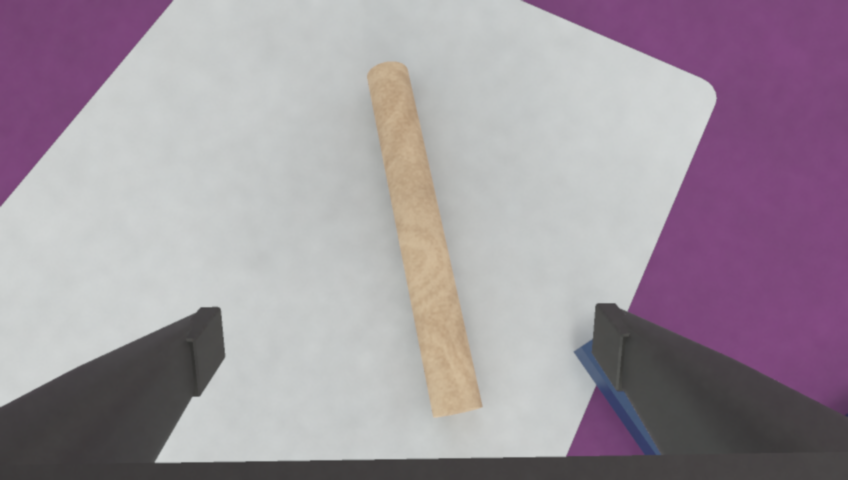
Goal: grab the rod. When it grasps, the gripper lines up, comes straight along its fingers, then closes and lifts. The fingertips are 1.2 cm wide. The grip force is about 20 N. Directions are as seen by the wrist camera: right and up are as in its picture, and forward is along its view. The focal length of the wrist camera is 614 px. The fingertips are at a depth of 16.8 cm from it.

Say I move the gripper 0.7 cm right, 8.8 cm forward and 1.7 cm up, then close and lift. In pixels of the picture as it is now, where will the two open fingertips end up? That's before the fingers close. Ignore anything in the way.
(309, 259) and (551, 257)

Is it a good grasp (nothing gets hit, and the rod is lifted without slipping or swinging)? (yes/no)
no

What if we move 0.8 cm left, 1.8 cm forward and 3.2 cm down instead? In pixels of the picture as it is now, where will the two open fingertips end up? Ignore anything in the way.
(216, 429) and (550, 424)
